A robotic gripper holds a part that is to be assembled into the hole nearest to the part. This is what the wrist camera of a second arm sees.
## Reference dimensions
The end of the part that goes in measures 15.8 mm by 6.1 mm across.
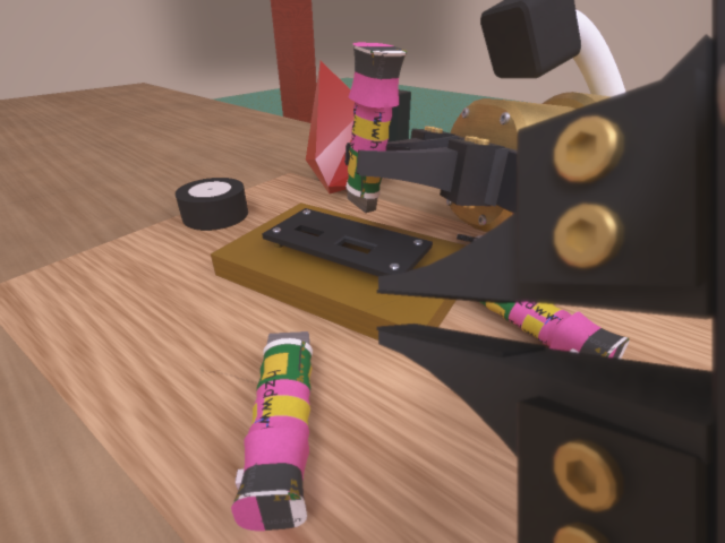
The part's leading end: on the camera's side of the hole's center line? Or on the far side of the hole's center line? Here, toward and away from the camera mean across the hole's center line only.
Far side
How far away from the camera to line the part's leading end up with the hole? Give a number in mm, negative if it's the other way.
-5.2
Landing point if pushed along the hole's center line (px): (361, 239)
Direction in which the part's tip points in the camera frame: [-0.11, 0.79, 0.60]
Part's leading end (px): (361, 205)
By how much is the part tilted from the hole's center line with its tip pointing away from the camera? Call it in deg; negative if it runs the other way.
4
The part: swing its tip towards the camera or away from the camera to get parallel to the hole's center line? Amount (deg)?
Towards, 4°
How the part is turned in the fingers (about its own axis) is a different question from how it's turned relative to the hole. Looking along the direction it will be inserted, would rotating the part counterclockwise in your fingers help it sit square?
No
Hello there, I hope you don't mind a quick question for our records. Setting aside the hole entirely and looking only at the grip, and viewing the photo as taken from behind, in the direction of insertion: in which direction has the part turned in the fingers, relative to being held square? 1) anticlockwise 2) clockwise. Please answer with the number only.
1
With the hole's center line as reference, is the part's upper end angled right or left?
Right
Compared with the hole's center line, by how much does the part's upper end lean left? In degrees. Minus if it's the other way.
-6
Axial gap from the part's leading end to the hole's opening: 18.7 mm
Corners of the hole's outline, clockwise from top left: (336, 243), (345, 236), (375, 245), (367, 252)
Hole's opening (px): (355, 244)
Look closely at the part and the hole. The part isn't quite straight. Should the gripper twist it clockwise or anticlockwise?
anticlockwise
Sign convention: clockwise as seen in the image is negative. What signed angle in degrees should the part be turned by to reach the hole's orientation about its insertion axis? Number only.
24
